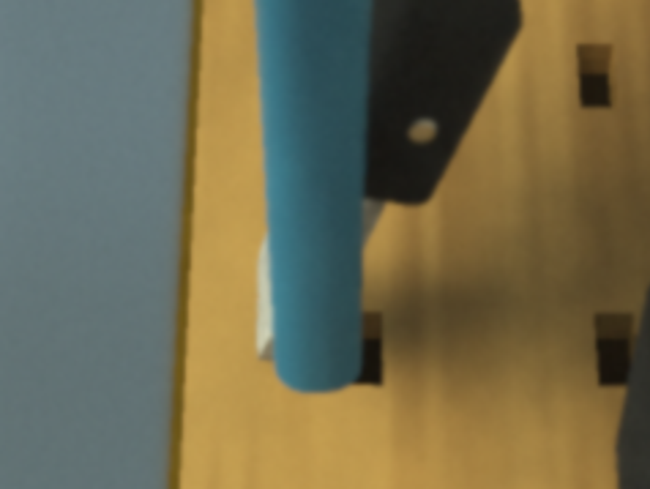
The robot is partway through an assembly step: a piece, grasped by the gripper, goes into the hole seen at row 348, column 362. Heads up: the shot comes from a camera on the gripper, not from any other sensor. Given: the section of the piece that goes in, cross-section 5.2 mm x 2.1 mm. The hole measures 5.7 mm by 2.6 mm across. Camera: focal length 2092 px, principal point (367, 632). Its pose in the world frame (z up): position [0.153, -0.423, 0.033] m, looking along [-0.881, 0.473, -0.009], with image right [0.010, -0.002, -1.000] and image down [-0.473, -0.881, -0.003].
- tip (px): (263, 346)
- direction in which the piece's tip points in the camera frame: [-0.31, 0.47, 0.82]
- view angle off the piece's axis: 39.9°
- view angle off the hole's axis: 36.0°
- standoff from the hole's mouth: 0.6 mm
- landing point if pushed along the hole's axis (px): (264, 352)
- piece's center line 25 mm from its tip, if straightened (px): (247, 60)

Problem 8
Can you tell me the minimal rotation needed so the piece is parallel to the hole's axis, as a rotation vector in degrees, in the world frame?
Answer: [0, -18, -2]

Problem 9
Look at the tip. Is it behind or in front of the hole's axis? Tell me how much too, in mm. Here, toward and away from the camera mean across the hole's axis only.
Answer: in front, 0.2 mm

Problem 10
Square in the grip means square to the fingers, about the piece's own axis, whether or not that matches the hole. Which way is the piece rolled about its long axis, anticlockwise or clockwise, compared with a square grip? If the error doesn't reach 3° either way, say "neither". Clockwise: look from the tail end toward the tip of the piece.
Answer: neither

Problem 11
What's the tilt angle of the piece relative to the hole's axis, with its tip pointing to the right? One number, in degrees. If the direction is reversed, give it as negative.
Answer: -17.8

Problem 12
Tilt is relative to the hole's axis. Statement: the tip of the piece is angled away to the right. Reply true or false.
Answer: false

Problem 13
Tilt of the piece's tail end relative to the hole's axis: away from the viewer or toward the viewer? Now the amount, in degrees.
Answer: away, 1.0°

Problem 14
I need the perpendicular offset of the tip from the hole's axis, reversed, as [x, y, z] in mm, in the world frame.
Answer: [0.0, 0.4, -6.1]

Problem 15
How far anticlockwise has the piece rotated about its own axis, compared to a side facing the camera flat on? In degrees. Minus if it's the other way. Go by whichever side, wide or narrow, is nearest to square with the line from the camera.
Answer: 22.1

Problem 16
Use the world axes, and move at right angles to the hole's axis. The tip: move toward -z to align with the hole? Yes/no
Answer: yes
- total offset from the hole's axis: 6.2 mm
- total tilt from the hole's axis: 17.9°
